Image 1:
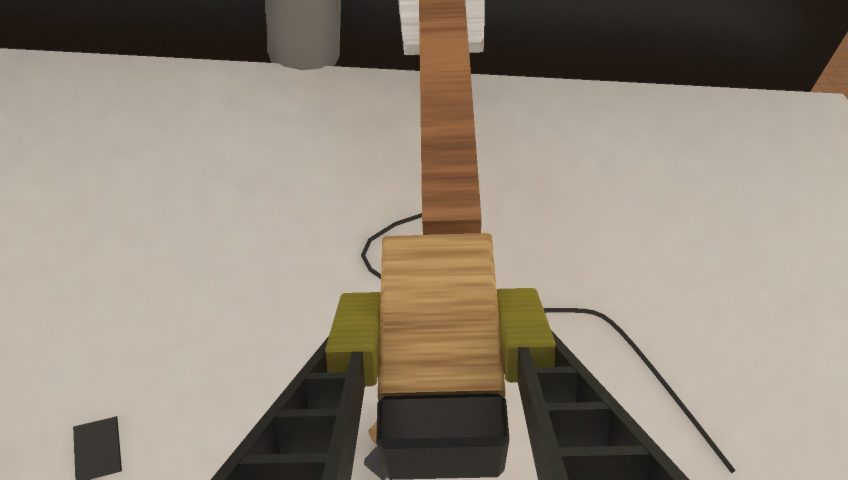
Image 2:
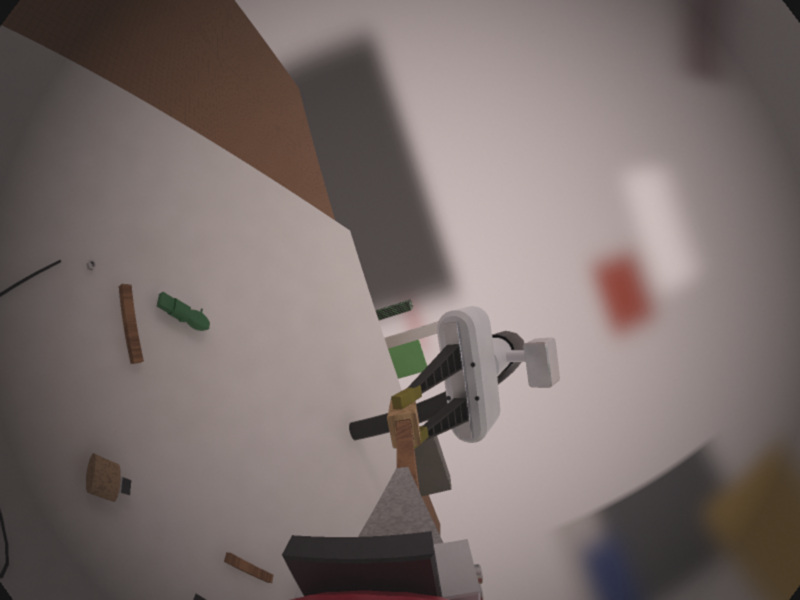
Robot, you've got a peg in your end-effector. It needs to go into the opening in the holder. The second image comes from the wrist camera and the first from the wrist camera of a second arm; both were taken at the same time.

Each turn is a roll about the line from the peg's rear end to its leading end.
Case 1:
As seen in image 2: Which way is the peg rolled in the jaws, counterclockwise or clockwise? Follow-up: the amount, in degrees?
0°
